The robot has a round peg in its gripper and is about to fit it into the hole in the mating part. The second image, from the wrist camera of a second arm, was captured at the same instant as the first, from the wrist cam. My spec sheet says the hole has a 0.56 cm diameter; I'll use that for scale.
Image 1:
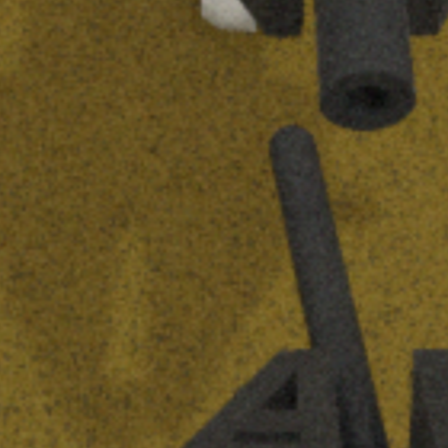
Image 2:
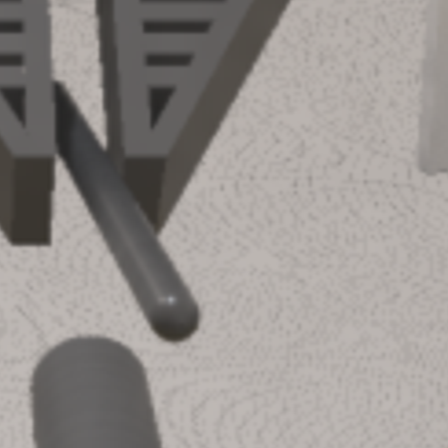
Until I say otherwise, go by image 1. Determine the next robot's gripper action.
Swing the round peg's back end 9° left, pivoting on its tip. Shift the round peg 8.7 mm right and 3.6 mm farther from the camera. Then slide it straight in.
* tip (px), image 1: (288, 130)
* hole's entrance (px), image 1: (367, 102)
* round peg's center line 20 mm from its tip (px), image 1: (324, 289)
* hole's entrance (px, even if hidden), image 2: (89, 388)
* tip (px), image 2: (181, 328)
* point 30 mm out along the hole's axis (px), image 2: (69, 251)
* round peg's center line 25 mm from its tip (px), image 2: (118, 218)
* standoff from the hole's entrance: 6.0 mm
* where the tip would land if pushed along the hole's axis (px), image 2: (189, 358)
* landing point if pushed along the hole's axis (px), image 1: (286, 86)

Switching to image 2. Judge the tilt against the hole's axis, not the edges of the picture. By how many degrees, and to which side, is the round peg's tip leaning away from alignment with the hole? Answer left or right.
8 degrees, right

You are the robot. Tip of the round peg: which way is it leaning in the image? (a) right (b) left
a
